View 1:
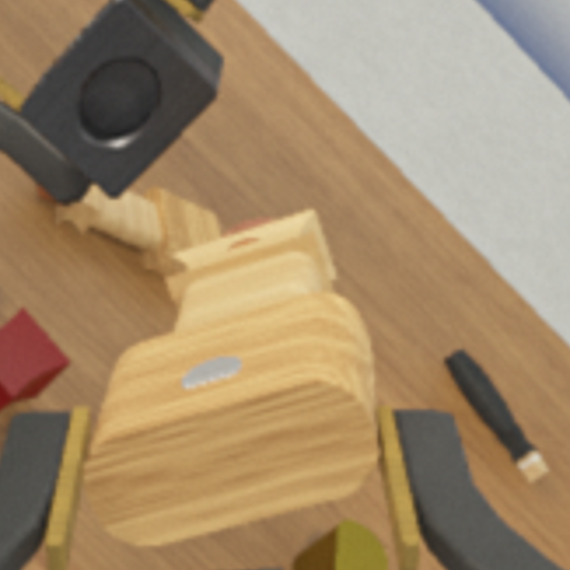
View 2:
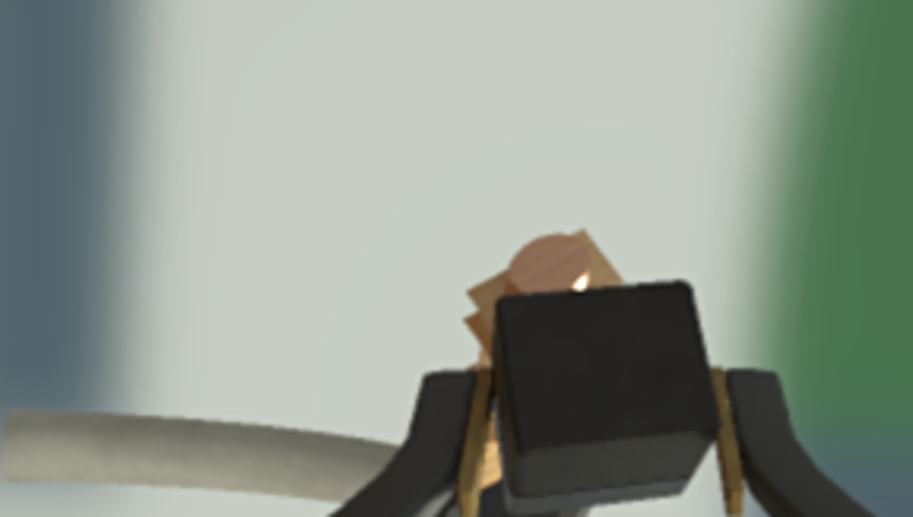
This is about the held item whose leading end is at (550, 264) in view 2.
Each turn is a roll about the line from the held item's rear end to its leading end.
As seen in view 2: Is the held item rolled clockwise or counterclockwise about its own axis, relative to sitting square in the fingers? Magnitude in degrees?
19.4° clockwise

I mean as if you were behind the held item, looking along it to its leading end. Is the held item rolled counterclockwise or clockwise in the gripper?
Counterclockwise

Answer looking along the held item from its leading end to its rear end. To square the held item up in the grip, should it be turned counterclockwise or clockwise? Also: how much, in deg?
19.4° counterclockwise

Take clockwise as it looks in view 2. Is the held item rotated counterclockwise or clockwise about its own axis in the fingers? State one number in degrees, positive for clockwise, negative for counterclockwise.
19.4
